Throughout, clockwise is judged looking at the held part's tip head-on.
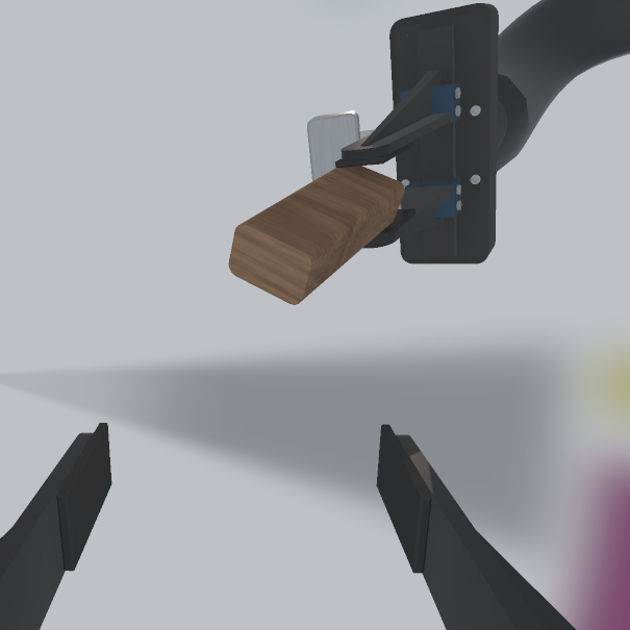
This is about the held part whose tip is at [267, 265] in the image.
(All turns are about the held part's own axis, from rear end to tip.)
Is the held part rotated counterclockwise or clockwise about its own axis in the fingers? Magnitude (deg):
Clockwise, 25 deg
